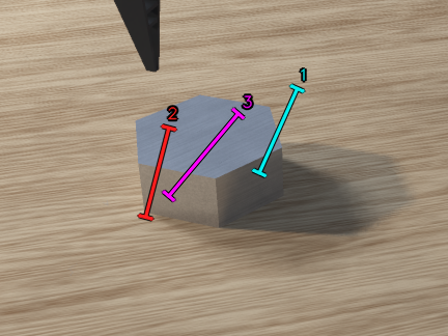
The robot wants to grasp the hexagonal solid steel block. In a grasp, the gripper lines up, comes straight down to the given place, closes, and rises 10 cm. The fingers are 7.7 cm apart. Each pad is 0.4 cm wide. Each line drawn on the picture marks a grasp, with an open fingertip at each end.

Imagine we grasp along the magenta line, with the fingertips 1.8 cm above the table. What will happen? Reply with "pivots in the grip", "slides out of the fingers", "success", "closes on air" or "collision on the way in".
success
